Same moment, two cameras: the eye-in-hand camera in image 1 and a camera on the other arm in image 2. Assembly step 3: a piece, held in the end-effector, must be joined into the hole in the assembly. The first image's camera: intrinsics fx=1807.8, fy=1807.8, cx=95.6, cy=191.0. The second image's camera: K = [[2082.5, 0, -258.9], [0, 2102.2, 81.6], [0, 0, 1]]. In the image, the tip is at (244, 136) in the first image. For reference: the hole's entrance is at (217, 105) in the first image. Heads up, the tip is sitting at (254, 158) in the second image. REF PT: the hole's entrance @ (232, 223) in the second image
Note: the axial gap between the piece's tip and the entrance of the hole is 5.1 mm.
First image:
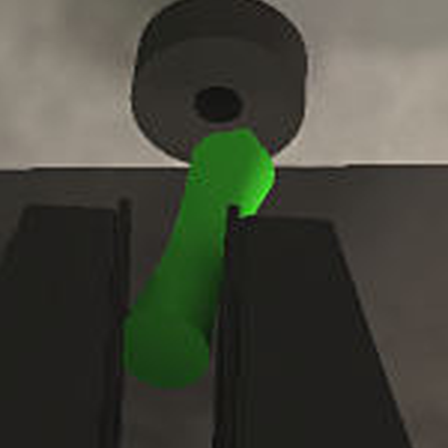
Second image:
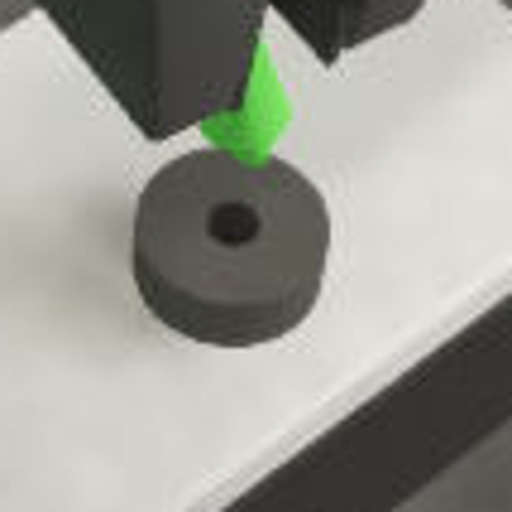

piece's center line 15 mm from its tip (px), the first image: (205, 235)
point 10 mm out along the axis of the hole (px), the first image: (209, 184)
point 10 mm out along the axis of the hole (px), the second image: (242, 146)
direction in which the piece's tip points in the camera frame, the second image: [0.32, 0.65, 0.68]
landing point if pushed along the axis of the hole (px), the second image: (249, 197)
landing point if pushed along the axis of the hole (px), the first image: (247, 96)
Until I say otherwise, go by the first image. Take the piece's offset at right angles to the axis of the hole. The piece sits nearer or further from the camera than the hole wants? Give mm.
Nearer, 1.3 mm.
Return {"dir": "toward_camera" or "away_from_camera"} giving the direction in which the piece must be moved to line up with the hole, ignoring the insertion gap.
{"dir": "away_from_camera"}
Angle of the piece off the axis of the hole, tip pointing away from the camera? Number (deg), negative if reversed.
10.0
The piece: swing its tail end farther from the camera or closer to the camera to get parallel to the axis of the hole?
farther
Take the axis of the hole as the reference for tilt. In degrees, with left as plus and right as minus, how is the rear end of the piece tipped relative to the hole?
+9.2°
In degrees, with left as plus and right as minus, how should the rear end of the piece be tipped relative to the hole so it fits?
-9.2°
